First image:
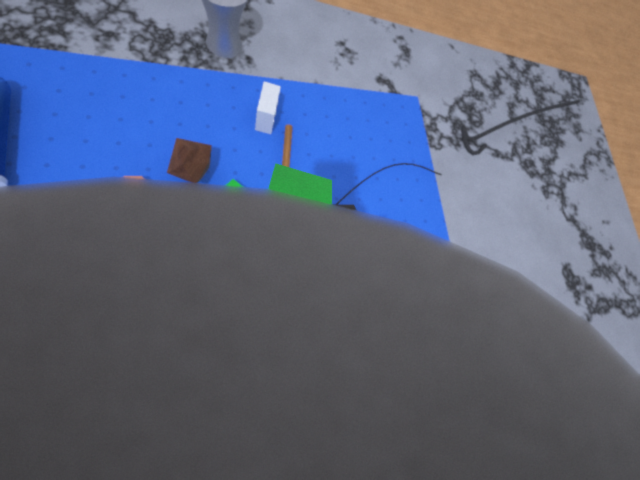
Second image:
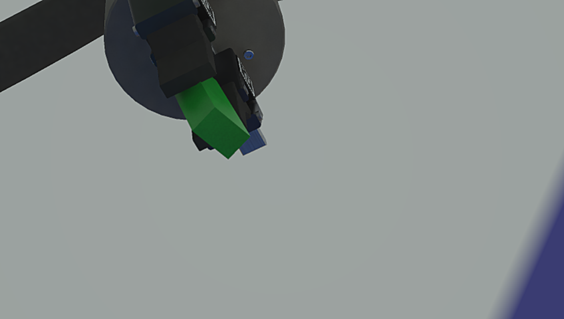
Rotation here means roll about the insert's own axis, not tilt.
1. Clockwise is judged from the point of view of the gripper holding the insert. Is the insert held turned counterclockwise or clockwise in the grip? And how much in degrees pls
Clockwise, 18.4°
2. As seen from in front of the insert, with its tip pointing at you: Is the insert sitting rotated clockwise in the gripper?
No
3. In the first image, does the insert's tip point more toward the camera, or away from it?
Away
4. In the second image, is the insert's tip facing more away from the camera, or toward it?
Toward
